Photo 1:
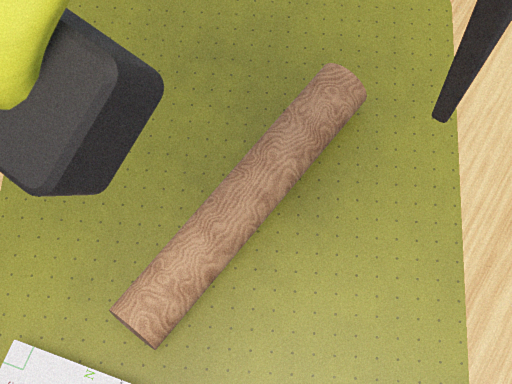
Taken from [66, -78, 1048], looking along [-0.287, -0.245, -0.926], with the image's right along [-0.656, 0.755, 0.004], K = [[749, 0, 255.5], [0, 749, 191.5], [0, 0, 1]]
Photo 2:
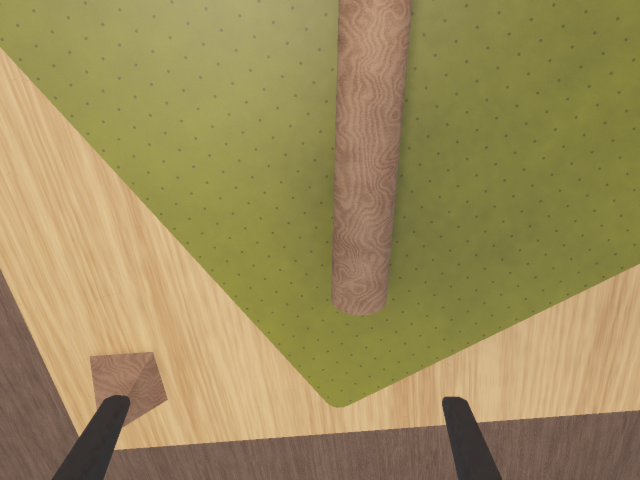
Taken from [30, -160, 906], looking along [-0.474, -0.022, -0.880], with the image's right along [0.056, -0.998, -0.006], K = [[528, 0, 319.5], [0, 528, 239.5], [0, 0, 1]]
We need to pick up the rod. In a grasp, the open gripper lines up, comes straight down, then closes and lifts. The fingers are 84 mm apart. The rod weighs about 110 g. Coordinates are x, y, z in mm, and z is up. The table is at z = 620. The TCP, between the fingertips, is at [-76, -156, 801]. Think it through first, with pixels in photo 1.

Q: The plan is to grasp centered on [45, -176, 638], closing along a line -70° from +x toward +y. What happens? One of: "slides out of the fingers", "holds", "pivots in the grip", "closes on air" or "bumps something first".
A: Open fingertips: [73, 310] and [213, 365]
Their height above the table: 18 mm
Way in: clear.
The fingers overlap it by 16 mm from their tips.
They meet a corner or a slope.
That's too steep for friction to hold.
Answer: slides out of the fingers
